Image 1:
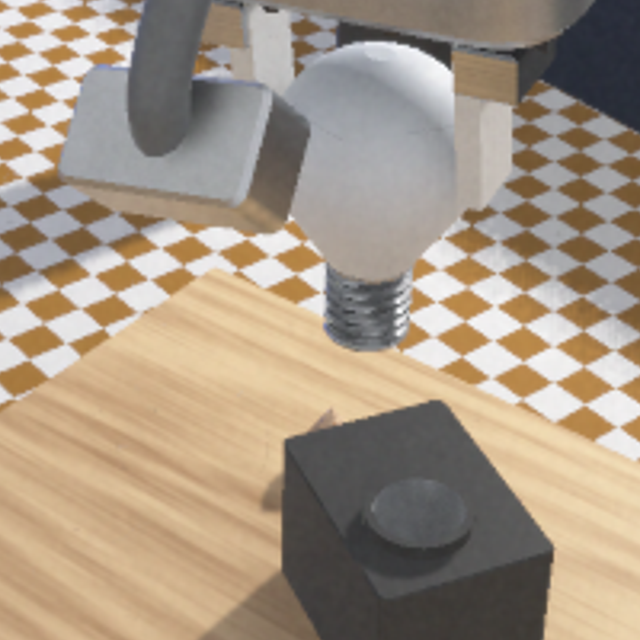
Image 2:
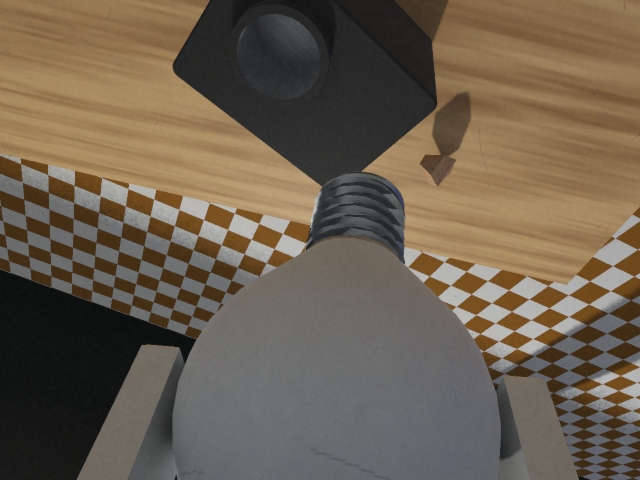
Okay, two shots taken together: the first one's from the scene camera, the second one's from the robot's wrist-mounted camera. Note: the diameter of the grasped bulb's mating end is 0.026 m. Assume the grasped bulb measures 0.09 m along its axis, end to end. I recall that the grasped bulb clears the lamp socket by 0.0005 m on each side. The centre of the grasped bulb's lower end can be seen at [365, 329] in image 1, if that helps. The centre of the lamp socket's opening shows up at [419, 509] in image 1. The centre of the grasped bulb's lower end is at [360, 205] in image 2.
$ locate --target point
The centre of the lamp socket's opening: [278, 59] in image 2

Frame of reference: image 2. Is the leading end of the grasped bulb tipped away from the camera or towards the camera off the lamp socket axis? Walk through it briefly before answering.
If it were straight, the grasped bulb would be seen about 40° from end-on
It's seen about 42° from end-on
Its tail end leans 42 - 40 = 2° away from the camera, so its leading end points towards the camera
So: towards

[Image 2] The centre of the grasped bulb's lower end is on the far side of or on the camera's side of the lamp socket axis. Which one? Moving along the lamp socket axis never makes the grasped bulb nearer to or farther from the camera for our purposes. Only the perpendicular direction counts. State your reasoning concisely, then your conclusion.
Image 2: leading end at [360, 205], lamp socket at [278, 59]
Image 1: leading end at [365, 329], lamp socket at [419, 509]
Let g be the gap along the axis, d the offset away from image 2's camera, and s the offset to the right in image 2
s ≈ 35.9 mm
In image 2 it looks 21.6 mm out along the axis: 0.44 g + 0.87 d - 0.25 s = 21.6
In image 1 it looks 51.3 mm out along the axis: 0.74 g + 0.54 d + 0.4 s = 51.3
Solving: g = 38.5 mm, d = 15.7 mm
So: far side

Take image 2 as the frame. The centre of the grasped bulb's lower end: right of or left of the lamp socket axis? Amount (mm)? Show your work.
Leading end at [360, 205], lamp socket at [278, 59]
Gap along the axis ≈ 38.2 mm
Pushed straight in, it lands at [369, 135]
Its miss has a component of 108.2 px right
Scale that way ≈ 3.02 px/mm
Offset = 108.2 / 3.02 = 35.8 mm
So: right, 35.8 mm
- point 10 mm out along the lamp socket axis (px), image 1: [421, 483]
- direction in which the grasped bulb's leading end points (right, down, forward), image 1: [-0.03, 0.84, 0.53]
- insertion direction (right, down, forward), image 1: [-0.02, 0.83, 0.56]
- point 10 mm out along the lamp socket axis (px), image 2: [271, 73]
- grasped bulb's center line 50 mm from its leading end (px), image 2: [340, 363]
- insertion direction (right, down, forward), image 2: [0.15, -0.69, 0.71]
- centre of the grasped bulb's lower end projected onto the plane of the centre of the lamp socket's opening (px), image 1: [361, 429]
